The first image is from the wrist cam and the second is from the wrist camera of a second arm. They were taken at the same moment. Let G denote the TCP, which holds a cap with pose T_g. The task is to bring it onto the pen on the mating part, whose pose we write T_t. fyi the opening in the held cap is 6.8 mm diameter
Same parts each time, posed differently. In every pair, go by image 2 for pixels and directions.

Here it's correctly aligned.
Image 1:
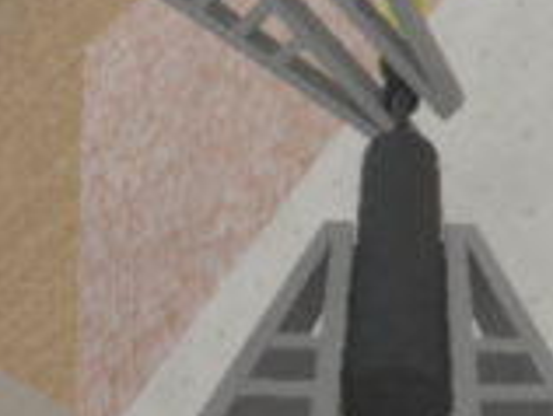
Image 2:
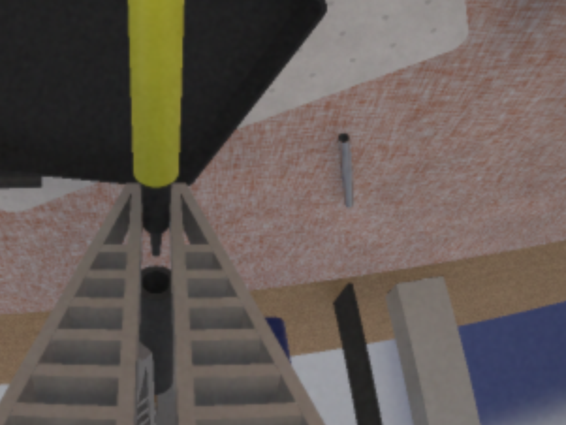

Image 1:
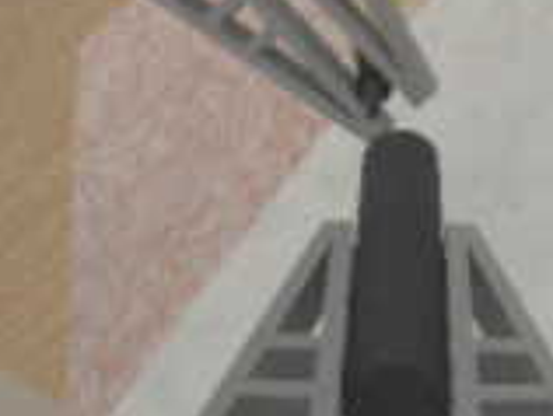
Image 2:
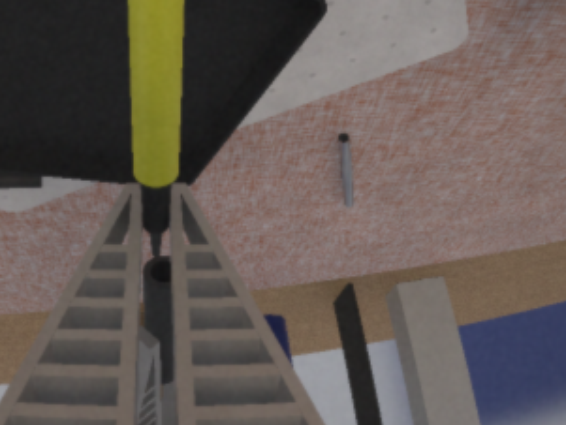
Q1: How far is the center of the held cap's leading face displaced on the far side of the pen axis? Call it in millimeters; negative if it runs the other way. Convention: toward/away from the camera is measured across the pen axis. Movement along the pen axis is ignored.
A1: 4.1
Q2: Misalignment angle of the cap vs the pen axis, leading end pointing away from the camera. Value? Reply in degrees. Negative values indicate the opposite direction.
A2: 0
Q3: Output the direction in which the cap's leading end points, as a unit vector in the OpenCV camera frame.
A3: [0.00, -0.71, -0.70]

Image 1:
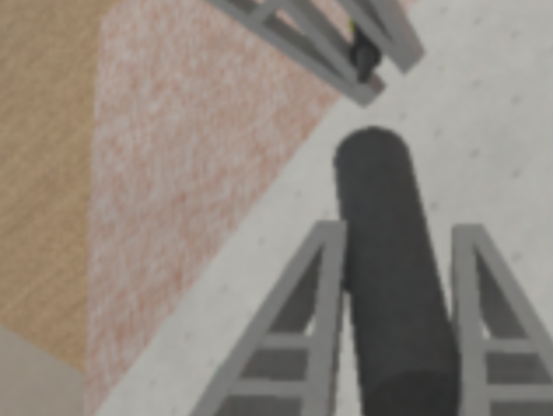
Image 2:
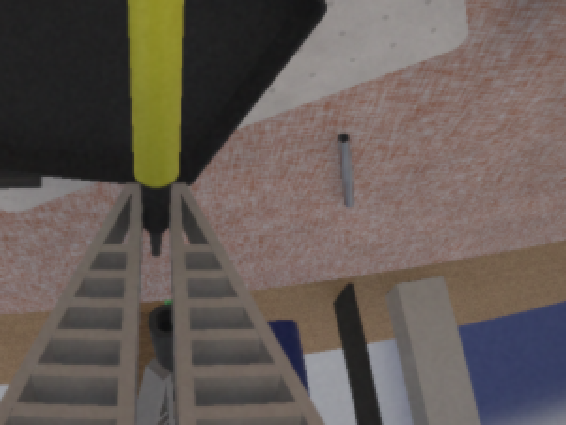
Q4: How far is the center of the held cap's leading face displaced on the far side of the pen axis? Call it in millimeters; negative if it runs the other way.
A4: 1.2
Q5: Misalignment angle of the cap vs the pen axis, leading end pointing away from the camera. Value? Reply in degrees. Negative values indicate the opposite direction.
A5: -5
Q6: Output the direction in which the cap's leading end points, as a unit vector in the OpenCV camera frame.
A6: [-0.10, -0.64, -0.76]

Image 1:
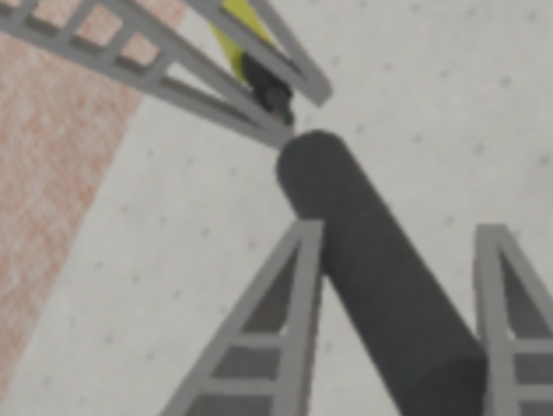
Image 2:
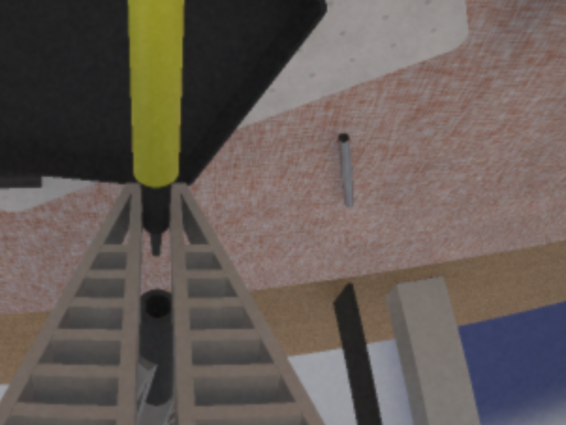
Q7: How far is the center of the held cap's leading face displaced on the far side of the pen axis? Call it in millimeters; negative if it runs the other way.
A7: -1.9
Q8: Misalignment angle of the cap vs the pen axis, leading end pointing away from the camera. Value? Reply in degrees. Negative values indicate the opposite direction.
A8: -2
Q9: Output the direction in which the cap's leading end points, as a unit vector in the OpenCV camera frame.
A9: [0.01, -0.69, -0.72]

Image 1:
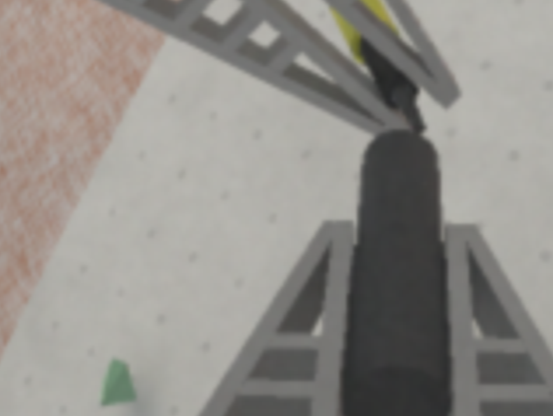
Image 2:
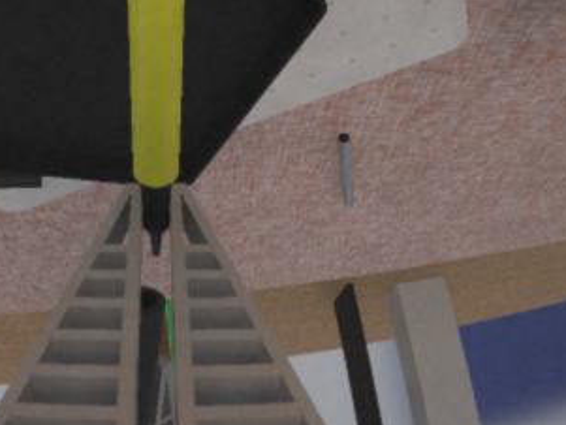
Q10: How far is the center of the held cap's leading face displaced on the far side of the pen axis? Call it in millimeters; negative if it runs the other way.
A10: -5.4
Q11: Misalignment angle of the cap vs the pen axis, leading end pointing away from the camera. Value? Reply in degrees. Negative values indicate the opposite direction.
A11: 18
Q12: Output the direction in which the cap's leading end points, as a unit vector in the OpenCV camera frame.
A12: [0.10, -0.89, -0.45]
